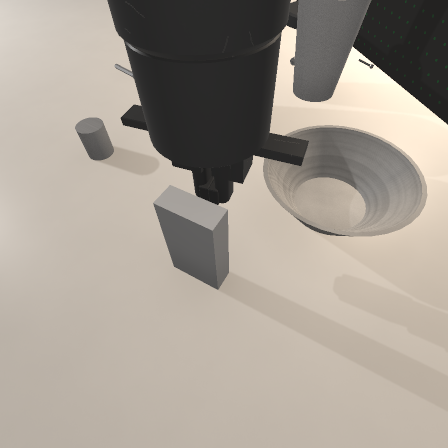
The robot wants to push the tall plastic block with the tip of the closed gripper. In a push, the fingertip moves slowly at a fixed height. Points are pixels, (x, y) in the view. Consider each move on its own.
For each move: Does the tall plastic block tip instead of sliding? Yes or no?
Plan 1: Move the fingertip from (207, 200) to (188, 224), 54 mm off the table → Yes
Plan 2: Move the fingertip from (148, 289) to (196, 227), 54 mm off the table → Yes
